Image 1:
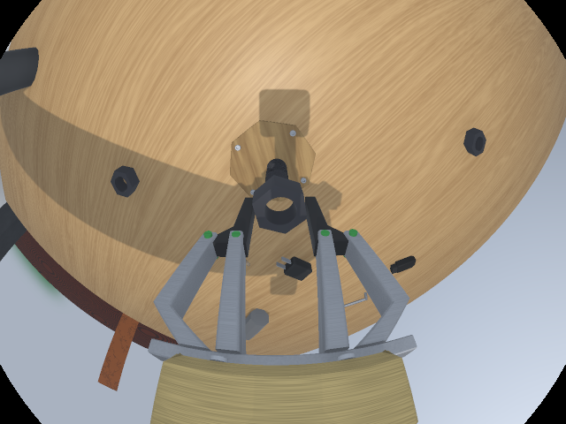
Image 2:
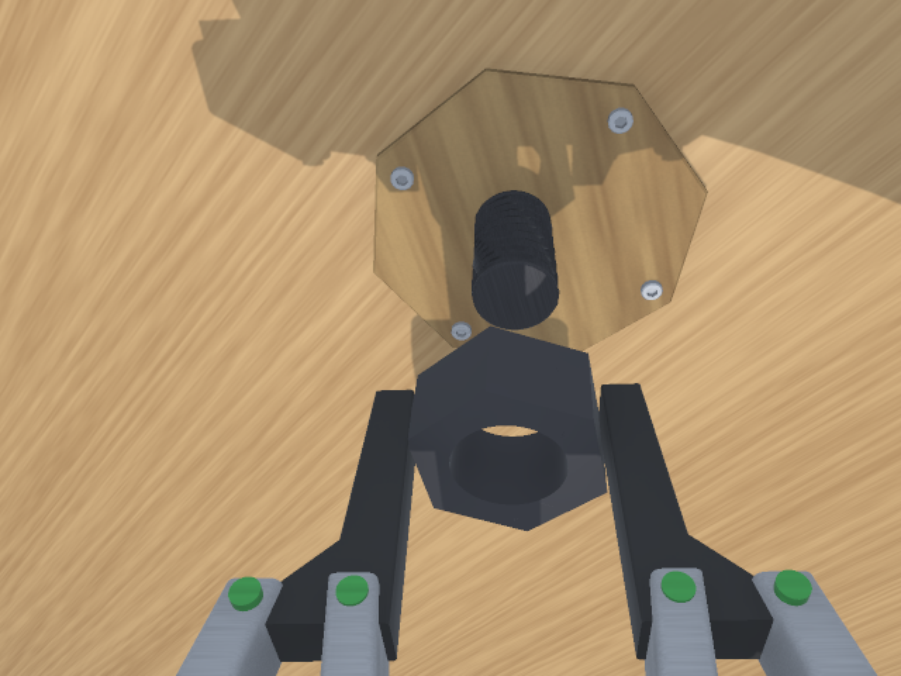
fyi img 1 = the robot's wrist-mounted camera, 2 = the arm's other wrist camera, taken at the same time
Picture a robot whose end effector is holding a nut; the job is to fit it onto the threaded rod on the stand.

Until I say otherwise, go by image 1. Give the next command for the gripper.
Swing the nut's back end 2° to the left, pivoting on its leading end. Move the nut 1.4 mm to the left. Then slide it straight on.
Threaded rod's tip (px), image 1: (276, 180)
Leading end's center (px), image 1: (279, 198)
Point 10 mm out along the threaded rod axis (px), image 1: (277, 185)
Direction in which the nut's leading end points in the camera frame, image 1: [-0.07, -0.54, 0.84]
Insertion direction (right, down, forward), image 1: [-0.03, -0.54, 0.84]
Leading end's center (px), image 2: (510, 399)
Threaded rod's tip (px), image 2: (515, 298)
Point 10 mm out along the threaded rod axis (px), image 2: (516, 325)
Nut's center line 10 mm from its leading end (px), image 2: (509, 437)
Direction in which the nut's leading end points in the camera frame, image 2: [0.08, -0.63, 0.77]
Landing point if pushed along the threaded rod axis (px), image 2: (509, 299)
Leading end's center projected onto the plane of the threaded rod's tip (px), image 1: (278, 180)
